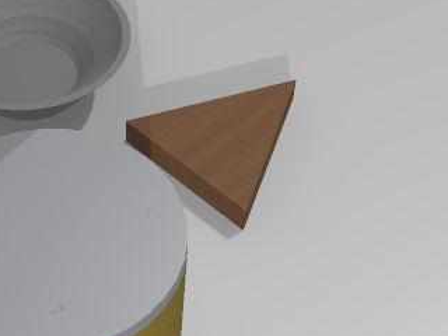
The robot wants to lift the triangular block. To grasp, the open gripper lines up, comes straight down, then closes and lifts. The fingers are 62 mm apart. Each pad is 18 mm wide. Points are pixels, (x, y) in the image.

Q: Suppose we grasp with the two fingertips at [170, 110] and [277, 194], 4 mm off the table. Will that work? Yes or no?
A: Yes
